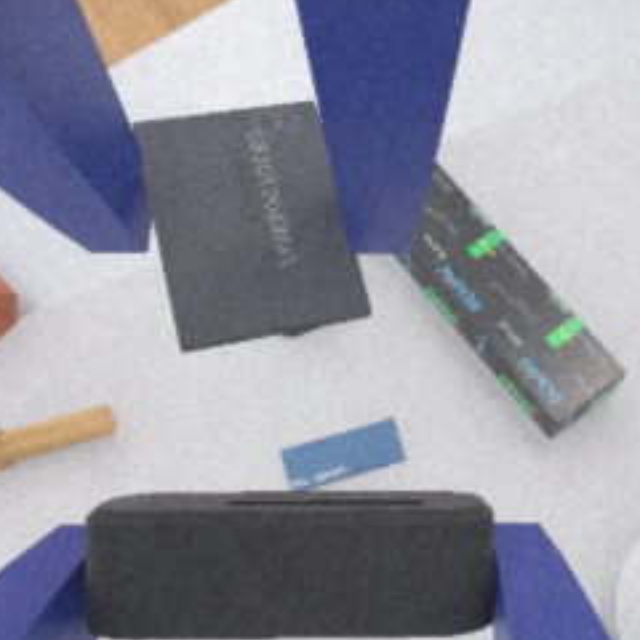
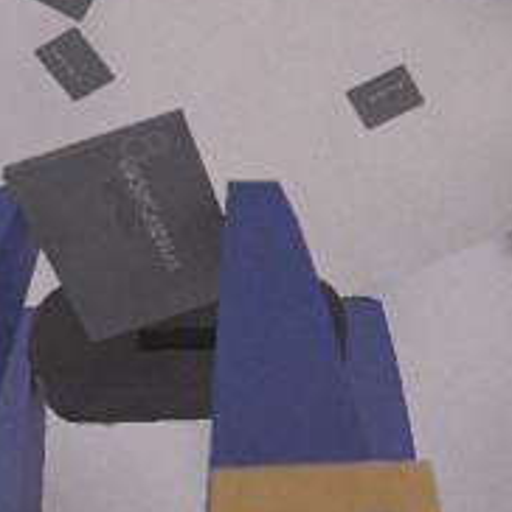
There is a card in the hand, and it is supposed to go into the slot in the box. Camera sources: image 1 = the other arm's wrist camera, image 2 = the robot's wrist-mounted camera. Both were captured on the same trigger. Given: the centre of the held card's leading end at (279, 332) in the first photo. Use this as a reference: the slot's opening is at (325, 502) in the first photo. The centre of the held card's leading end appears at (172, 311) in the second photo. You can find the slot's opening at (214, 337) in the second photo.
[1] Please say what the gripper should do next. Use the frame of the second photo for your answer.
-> Swing the card's tail end 13 deg right and 19 deg closer to the camera, pivoting on its leading end. Twist it 11 deg clockwise, as seen from its tail end. Move the card 5.9 mm right and 5.8 mm farther from the camera. Then push it straight in.
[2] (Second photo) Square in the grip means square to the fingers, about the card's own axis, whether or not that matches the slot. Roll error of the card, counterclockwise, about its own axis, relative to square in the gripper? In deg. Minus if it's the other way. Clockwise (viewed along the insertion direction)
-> 9
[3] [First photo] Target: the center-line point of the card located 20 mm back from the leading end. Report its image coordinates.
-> (244, 192)
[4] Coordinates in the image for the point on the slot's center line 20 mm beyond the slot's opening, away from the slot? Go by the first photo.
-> (325, 353)
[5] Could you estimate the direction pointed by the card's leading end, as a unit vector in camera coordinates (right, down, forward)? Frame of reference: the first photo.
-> [0.27, 0.93, -0.23]
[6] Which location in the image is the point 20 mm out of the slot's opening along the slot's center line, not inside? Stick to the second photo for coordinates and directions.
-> (208, 278)
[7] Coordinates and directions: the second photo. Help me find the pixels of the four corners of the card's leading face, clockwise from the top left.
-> (93, 333), (249, 279), (251, 289), (93, 344)
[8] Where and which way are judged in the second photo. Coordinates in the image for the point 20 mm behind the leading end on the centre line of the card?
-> (124, 209)
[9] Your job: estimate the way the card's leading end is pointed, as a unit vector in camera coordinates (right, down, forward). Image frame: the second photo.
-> [0.24, 0.84, 0.49]
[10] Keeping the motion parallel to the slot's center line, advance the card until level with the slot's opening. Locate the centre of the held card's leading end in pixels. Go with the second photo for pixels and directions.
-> (182, 376)
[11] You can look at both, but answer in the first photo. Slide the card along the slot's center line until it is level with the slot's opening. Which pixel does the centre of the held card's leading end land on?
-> (280, 511)
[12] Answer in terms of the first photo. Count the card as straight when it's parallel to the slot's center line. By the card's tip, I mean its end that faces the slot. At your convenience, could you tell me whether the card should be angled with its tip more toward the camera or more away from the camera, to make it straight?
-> Away
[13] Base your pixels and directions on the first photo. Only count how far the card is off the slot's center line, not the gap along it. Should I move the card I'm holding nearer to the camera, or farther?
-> I should move it farther.
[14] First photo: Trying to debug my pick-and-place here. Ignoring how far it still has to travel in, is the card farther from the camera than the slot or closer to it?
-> Closer
